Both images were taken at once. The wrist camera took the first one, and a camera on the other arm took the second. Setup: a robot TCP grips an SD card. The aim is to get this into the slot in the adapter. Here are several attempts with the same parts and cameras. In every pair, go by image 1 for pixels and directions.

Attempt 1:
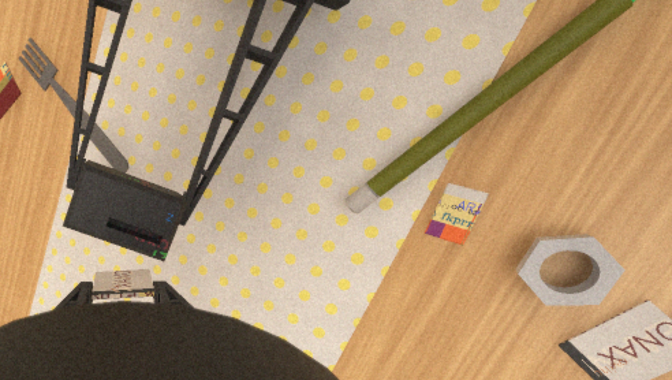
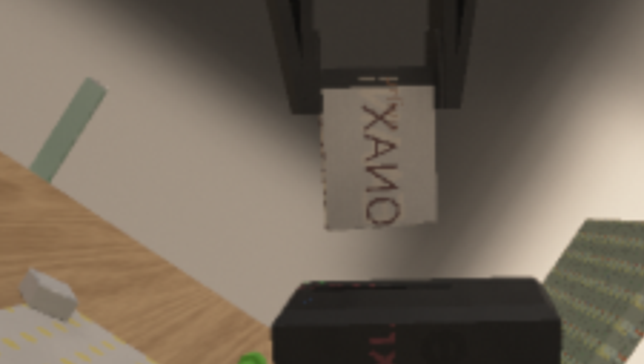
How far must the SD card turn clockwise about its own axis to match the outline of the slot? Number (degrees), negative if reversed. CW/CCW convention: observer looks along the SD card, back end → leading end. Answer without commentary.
23
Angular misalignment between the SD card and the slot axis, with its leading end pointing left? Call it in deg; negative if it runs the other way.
0
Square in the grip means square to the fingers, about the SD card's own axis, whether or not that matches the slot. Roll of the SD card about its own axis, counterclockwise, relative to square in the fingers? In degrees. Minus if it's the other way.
3
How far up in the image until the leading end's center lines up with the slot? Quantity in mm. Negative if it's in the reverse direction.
16.9

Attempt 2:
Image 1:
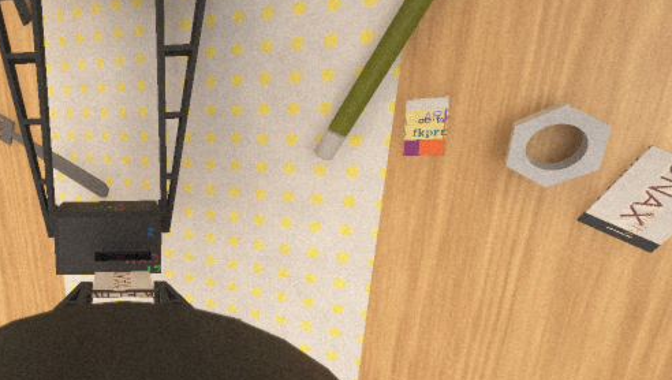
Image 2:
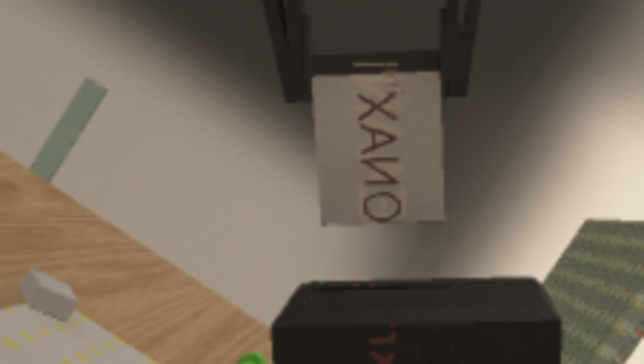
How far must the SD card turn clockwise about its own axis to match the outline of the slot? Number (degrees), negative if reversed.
0
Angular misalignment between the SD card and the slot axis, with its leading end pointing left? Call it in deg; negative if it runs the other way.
1
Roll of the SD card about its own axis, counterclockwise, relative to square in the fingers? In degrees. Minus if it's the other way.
0
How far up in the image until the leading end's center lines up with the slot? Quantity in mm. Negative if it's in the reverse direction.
5.3

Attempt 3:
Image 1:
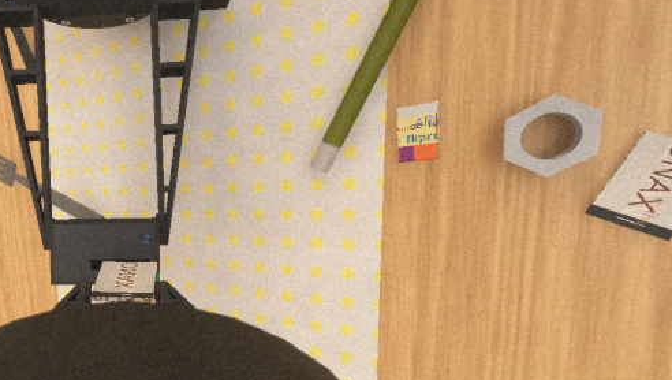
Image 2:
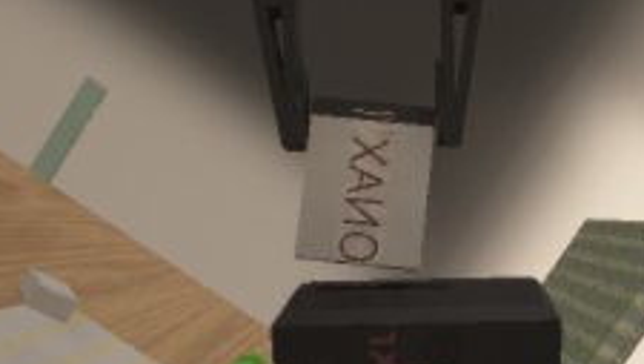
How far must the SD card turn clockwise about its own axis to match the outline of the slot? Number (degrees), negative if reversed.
0
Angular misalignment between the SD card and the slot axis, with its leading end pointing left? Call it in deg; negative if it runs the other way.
-7
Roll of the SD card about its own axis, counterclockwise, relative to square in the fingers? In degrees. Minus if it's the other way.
1
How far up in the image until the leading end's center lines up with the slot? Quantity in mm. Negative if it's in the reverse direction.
-0.4
